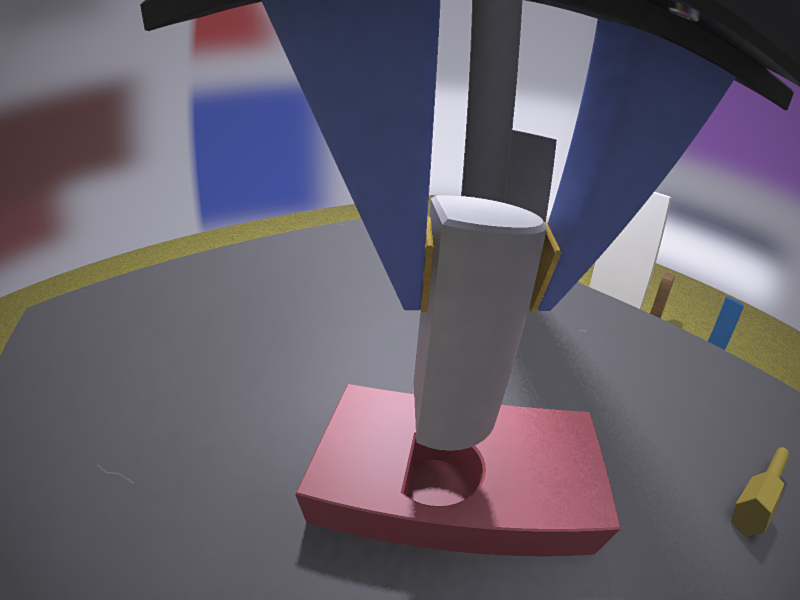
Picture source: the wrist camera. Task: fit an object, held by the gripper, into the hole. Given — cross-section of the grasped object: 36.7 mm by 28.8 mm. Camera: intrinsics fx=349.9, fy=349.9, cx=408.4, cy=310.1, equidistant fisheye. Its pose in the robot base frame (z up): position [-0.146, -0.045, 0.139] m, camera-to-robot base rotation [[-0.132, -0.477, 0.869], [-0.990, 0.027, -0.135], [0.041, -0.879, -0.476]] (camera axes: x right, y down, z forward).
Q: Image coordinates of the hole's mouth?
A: (437, 465)

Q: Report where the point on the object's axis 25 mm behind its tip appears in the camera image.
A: (454, 355)

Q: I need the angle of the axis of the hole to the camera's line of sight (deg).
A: 37

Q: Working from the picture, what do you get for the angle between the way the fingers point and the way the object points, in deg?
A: 22

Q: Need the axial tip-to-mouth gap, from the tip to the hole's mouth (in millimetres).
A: 27

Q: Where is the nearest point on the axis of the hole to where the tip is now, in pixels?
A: (444, 419)

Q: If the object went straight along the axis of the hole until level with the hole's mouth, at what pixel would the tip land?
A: (436, 458)

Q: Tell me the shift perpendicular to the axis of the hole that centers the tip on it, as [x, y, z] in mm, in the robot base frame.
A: [-3.4, 0.6, 0.0]

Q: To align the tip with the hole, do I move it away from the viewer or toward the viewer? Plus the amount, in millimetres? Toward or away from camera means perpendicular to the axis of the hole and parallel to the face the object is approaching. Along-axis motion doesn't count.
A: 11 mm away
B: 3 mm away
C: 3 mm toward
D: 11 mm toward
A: C

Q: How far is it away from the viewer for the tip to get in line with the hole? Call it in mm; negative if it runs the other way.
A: -3

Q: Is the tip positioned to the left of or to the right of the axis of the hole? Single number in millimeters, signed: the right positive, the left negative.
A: 0

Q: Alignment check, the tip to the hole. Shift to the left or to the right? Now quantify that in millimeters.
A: 0 mm

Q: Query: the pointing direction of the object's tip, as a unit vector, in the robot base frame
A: [0.01, 0.03, -1.00]

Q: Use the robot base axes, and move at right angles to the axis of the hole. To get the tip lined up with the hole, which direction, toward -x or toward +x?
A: -x

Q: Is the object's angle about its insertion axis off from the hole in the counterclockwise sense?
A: Yes.

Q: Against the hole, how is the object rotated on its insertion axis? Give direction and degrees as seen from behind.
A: Anticlockwise 11°

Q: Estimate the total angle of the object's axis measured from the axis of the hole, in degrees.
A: 2
